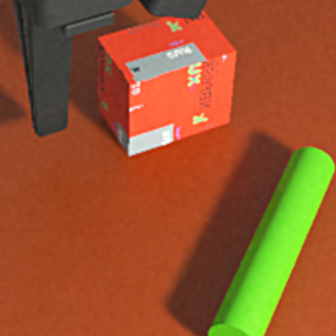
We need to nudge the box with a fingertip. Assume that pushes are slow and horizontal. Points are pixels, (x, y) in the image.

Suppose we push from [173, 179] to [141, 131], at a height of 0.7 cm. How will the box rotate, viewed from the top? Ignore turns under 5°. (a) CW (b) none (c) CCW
a
